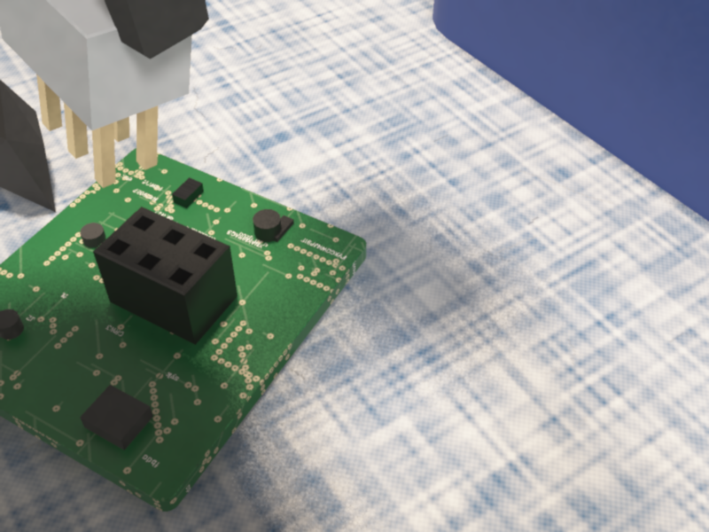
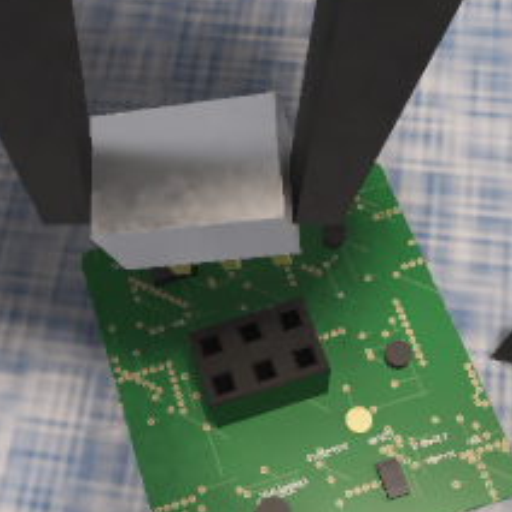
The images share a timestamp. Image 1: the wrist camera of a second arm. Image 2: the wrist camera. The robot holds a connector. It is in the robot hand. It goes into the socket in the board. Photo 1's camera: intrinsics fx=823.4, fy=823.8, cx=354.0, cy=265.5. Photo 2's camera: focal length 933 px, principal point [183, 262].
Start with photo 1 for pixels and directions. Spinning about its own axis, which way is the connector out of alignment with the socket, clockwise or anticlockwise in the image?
It's out clockwise.
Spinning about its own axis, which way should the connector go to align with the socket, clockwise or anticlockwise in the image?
It should go anticlockwise.
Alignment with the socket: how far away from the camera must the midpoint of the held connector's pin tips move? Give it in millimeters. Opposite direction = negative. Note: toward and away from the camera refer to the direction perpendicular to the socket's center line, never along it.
5.7
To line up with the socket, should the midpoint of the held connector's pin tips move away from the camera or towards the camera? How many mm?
5.7 mm away
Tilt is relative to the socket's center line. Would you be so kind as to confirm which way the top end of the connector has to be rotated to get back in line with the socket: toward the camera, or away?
Away
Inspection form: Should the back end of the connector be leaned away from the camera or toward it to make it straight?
The back end should be leaned 4° away from the camera.
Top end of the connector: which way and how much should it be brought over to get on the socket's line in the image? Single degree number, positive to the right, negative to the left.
-10°
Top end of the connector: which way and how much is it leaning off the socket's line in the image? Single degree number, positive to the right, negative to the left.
10°
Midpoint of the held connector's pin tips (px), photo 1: [99, 143]
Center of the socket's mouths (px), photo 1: [161, 247]
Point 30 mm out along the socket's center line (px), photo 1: [133, 132]
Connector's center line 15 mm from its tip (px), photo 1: [95, 71]
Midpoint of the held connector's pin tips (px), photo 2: [231, 238]
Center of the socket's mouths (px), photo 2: [257, 350]
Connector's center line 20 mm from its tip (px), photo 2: [203, 195]
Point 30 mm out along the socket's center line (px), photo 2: [251, 291]
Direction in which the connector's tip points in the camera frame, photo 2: [0.24, 0.27, 0.93]
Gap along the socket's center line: 33.5 mm
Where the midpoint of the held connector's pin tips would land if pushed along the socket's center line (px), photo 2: [241, 311]
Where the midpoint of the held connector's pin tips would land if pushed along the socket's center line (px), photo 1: [136, 274]
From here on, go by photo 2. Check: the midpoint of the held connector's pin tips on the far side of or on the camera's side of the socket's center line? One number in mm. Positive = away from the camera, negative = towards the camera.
8.1
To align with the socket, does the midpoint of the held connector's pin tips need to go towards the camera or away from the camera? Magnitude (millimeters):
8.1 mm towards
